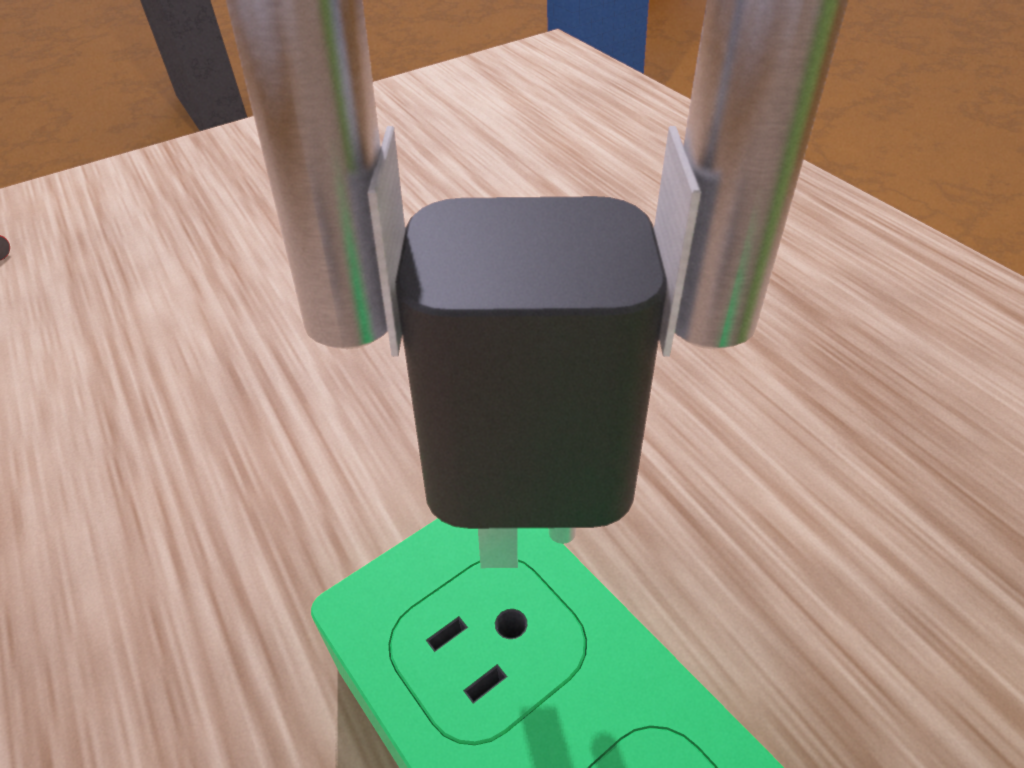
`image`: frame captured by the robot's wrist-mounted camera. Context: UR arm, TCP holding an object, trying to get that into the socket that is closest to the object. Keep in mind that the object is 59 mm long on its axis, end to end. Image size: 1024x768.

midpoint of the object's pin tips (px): [528, 534]
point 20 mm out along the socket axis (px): [478, 589]
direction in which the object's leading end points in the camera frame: [0.01, 0.73, 0.68]
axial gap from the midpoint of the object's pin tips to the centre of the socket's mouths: 25.1 mm
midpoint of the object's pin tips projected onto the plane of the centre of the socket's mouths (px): [533, 604]
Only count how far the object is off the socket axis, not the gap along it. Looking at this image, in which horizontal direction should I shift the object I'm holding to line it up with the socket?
To the left.
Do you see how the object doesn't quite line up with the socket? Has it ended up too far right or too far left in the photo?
It's ended up too far right.
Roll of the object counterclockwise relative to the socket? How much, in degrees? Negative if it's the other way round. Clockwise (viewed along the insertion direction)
-38
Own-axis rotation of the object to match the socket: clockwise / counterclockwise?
counterclockwise
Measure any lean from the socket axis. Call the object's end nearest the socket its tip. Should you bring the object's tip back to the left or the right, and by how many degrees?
The right, 3°
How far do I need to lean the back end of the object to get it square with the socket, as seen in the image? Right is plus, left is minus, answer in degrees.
-3°
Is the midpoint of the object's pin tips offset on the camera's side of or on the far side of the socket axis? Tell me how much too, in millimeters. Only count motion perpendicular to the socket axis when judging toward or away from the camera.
far side, 6.5 mm
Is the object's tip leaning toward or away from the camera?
It's leaning toward the camera.
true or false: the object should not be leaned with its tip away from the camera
false
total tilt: 3°
